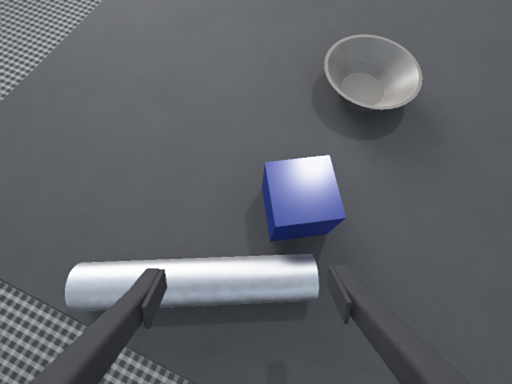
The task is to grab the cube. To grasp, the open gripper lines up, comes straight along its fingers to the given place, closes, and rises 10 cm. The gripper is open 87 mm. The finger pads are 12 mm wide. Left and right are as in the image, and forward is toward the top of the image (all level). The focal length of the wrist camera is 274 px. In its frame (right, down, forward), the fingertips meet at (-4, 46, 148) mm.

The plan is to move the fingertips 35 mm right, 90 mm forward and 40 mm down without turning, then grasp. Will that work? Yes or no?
Yes

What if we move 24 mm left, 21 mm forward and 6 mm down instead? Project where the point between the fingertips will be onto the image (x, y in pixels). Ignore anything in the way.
(207, 239)

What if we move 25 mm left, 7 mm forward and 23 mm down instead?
(208, 268)

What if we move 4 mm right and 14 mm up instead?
(256, 274)

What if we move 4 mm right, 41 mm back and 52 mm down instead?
(253, 348)

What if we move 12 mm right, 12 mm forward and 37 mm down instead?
(265, 263)

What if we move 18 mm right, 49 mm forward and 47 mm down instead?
(271, 215)

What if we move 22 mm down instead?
(247, 279)

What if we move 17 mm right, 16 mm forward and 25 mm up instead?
(283, 237)
